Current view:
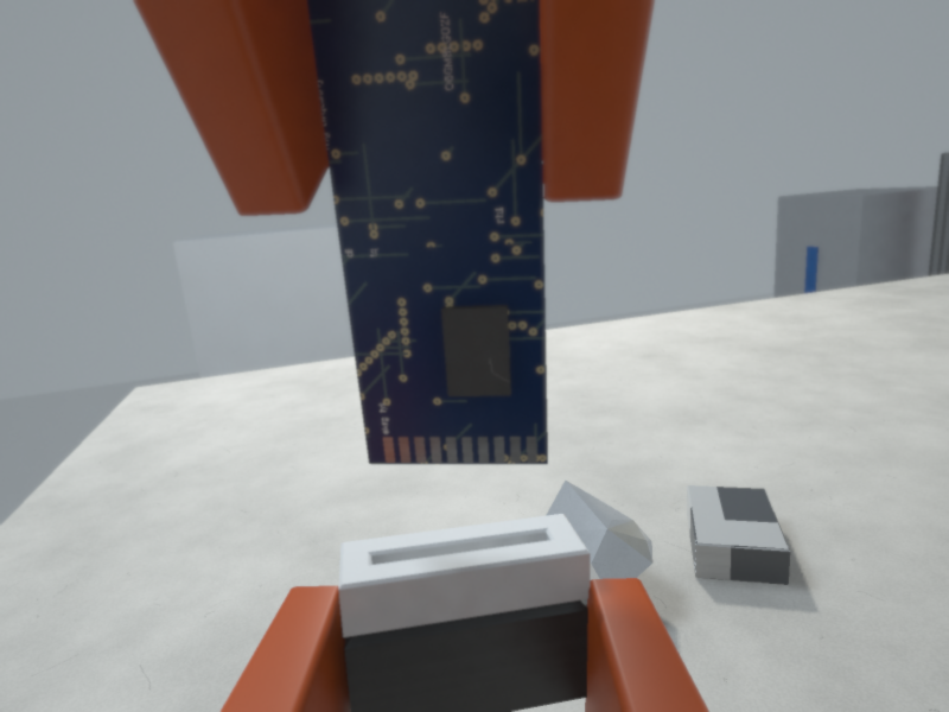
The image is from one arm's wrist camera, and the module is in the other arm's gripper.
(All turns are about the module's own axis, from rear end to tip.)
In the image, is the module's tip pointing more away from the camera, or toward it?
away

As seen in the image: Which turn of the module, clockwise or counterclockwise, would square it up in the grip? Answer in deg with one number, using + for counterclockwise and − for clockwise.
0

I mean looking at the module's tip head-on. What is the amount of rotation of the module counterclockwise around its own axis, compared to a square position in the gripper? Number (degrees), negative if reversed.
0
